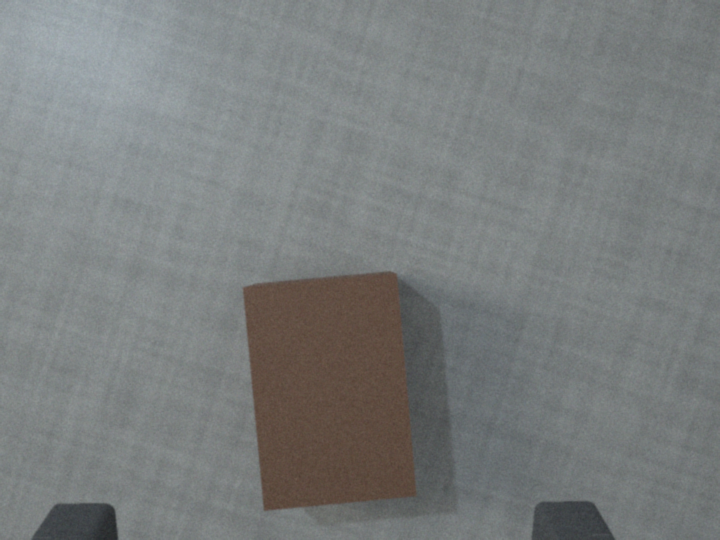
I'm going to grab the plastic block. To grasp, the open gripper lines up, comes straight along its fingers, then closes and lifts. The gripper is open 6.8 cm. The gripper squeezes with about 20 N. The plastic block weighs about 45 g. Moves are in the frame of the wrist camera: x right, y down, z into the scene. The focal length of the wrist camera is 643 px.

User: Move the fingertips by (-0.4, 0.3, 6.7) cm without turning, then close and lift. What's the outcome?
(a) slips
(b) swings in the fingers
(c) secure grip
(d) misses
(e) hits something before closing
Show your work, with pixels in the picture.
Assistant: Open fingertips: (196, 444) and (449, 443)
Their height above the table: 1.0 cm
Way in: clear.
The fingers overlap it by 1.5 cm from their tips.
Width at the pads: 3.8 cm
Once gripped, the pads press on it head-on.
Weight: about 45 g
Center of mass: (331, 383)
The pads can hold that.
Answer: c

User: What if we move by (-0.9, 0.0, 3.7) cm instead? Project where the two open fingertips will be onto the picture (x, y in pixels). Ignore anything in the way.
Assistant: (143, 465) and (448, 464)

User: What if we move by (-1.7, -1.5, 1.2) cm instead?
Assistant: (53, 428) and (423, 428)

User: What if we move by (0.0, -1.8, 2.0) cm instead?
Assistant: (157, 400) and (504, 399)

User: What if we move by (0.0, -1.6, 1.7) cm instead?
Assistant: (150, 417) and (507, 416)

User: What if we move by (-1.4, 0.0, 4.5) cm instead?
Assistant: (130, 456) and (421, 456)
